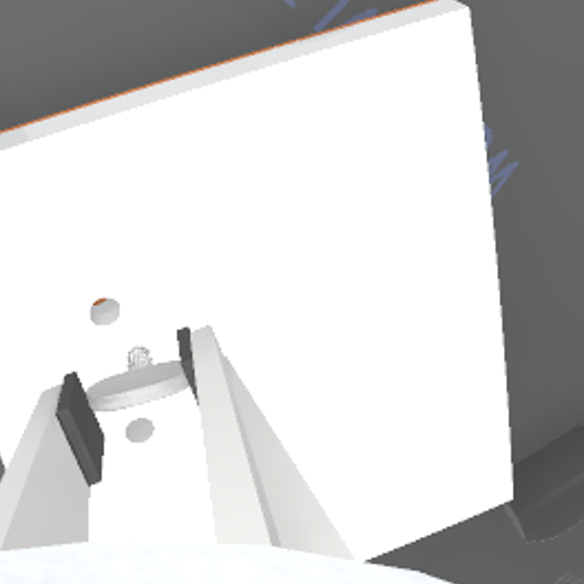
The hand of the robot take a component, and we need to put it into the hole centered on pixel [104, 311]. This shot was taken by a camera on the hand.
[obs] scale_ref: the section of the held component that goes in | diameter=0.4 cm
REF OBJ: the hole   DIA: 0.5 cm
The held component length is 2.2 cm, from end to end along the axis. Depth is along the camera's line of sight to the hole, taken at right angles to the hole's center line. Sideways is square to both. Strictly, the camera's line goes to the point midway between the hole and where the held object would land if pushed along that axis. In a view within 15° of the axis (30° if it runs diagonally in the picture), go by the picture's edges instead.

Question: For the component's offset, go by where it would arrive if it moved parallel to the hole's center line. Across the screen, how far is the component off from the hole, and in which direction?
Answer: 1.7 mm to the right

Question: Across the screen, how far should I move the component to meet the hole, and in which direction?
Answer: 1.7 mm to the left

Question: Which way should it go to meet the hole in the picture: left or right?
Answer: Left

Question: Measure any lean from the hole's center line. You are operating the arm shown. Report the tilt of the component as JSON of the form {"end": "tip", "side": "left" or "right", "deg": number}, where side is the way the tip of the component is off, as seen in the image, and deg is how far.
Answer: {"end": "tip", "side": "right", "deg": 7}

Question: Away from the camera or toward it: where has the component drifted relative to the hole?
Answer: Away from it

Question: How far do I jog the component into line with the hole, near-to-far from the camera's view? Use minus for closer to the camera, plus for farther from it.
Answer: -9.7 mm

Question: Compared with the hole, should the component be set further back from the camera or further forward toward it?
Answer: Further forward

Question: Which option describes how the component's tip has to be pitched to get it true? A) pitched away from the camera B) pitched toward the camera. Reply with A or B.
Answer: B

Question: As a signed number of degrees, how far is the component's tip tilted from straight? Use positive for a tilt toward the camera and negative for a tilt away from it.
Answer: -20°
